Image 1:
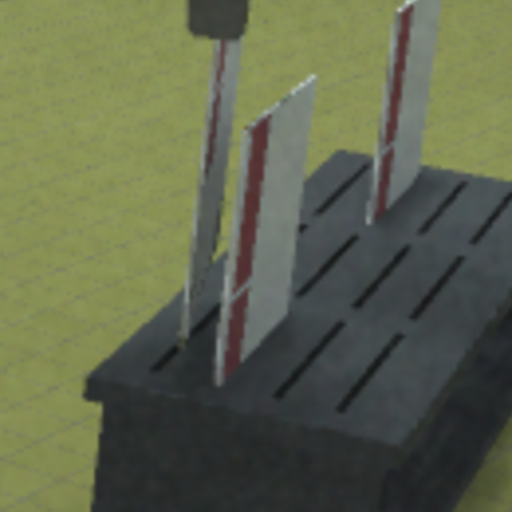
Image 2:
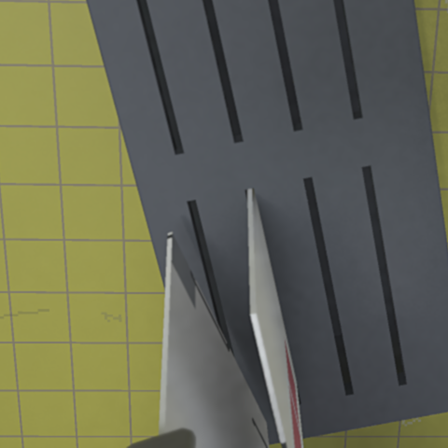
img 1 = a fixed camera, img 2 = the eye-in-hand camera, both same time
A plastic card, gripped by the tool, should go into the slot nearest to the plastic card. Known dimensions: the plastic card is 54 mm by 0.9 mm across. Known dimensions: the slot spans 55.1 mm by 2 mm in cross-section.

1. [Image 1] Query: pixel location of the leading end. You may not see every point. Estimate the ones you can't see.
x=199, y=293

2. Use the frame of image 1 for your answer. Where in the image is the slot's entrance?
x=192, y=333

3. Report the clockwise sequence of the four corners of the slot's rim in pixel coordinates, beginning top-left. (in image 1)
x=148, y=370, x=224, y=297, x=233, y=299, x=157, y=372

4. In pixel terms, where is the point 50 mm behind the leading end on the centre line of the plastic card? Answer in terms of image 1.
x=226, y=63

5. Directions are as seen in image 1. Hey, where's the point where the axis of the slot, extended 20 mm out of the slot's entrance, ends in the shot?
x=203, y=239

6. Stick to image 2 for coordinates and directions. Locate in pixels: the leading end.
x=220, y=333

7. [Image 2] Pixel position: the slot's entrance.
x=219, y=312

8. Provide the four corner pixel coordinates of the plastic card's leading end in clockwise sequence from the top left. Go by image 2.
x=170, y=238, x=174, y=237, x=264, y=417, x=260, y=418

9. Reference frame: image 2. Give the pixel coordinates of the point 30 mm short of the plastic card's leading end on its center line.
x=225, y=433

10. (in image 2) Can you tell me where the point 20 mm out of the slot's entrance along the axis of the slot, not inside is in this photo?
x=217, y=362

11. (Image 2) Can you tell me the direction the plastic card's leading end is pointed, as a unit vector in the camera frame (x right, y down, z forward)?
[-0.08, -0.45, 0.89]

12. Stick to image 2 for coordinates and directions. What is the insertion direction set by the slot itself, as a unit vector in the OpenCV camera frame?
[-0.03, -0.36, 0.93]

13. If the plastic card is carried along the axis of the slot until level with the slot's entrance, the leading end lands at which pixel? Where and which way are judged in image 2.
x=221, y=313

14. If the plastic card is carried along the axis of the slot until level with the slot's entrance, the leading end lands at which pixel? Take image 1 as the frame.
x=194, y=334

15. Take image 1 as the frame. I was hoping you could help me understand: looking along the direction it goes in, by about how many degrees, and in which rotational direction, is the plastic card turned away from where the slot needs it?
9° counterclockwise

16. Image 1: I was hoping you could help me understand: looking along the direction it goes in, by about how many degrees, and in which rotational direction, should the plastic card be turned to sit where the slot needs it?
9° clockwise

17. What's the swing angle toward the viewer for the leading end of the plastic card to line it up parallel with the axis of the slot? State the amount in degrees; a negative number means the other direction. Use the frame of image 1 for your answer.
7

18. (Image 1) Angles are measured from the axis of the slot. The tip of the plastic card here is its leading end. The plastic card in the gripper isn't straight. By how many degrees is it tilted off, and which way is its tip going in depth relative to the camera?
7°, tip away from the camera

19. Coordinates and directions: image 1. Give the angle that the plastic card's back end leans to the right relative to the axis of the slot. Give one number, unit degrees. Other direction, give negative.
0

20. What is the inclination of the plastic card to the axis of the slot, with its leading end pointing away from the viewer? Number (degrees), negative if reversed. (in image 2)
-6
